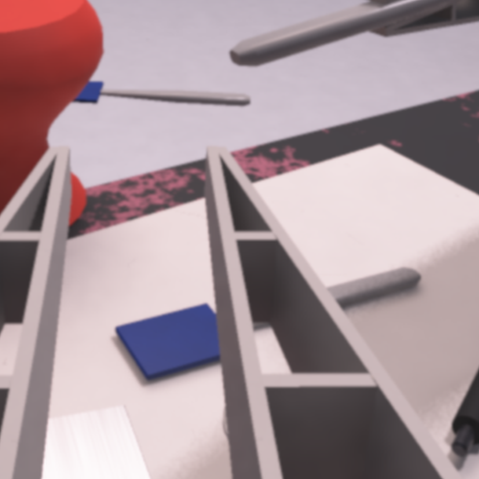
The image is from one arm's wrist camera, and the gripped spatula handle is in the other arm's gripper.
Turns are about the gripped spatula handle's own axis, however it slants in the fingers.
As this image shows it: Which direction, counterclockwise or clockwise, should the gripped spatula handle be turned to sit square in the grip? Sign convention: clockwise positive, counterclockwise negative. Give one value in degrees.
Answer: 8
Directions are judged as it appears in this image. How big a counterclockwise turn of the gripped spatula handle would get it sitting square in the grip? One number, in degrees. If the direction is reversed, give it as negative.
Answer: -8
